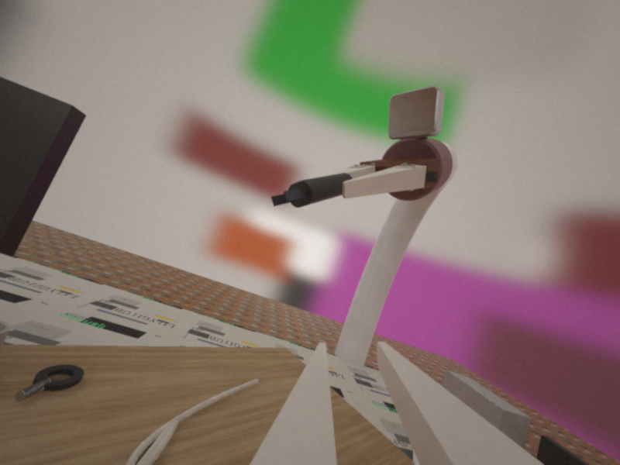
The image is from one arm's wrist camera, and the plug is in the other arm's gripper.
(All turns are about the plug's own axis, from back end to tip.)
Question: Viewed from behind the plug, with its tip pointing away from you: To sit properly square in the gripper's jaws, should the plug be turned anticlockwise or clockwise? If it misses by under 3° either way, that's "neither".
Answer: anticlockwise
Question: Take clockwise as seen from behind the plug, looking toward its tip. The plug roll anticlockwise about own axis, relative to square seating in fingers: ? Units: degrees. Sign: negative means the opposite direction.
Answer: -18
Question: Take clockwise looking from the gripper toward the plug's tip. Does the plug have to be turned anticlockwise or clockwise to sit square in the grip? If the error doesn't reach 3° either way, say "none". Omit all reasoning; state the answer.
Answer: anticlockwise
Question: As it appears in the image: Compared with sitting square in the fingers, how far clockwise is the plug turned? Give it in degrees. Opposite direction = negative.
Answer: -18
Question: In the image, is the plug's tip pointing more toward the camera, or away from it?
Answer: toward
